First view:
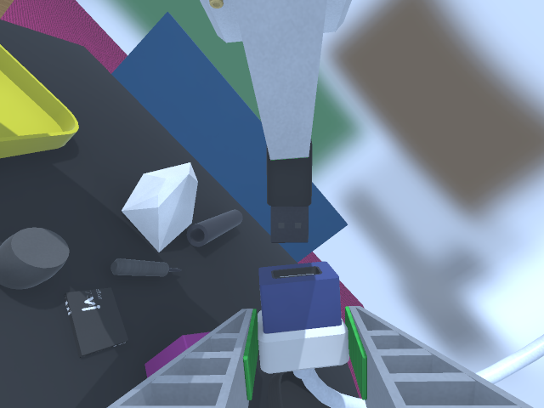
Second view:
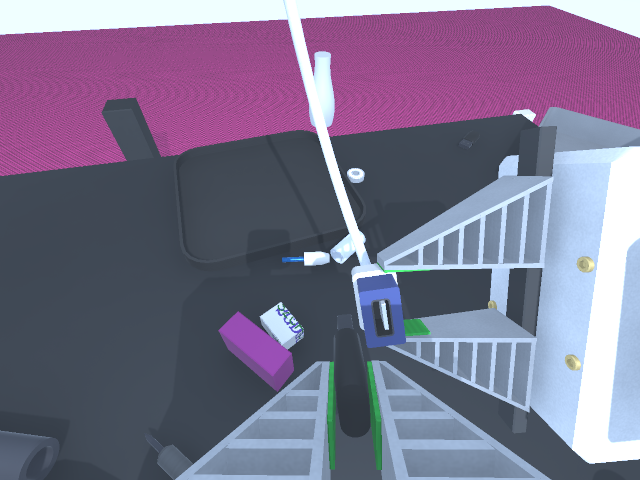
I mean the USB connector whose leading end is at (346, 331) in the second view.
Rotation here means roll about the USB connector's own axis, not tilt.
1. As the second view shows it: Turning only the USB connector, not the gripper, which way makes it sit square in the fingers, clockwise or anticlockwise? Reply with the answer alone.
Clockwise
